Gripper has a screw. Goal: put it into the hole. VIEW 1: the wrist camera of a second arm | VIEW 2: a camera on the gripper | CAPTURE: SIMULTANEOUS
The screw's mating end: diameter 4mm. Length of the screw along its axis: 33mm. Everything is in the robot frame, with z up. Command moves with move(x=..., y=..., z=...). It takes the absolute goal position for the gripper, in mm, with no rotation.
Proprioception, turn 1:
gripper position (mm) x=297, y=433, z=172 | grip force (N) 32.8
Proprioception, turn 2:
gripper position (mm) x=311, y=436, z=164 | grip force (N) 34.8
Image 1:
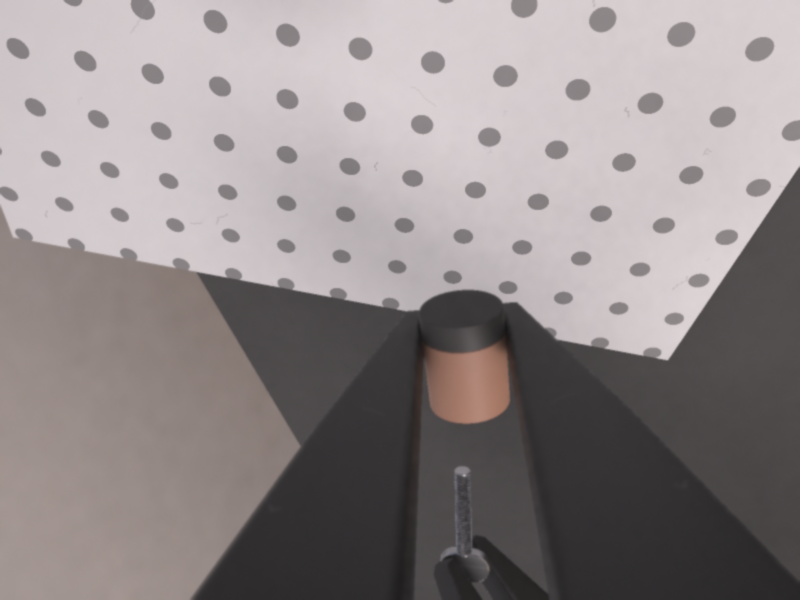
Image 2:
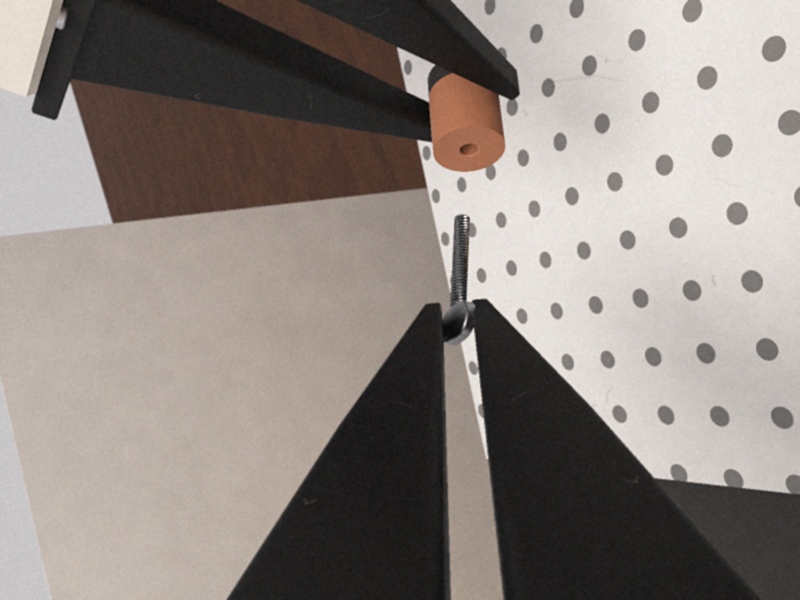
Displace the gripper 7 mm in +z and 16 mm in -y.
move(x=311, y=420, z=171)
